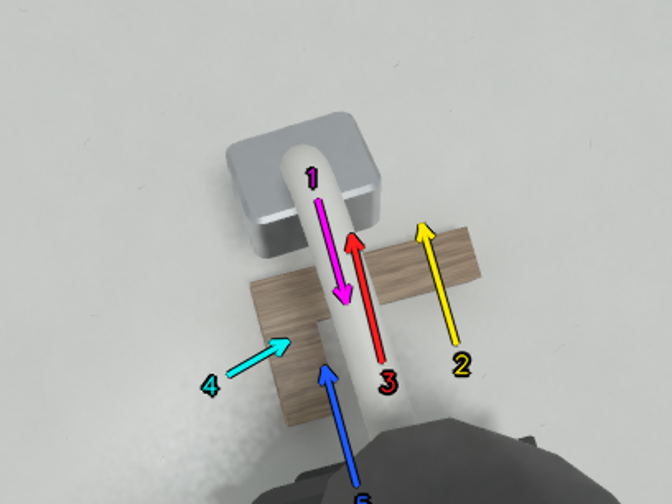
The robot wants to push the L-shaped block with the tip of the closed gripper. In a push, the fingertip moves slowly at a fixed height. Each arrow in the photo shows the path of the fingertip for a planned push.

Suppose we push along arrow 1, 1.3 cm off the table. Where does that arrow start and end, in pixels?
From [318, 200] to [345, 301]

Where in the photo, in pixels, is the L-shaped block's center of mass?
[344, 309]

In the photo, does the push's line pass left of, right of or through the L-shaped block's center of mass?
Through it

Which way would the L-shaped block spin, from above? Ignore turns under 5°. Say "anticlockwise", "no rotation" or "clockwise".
no rotation
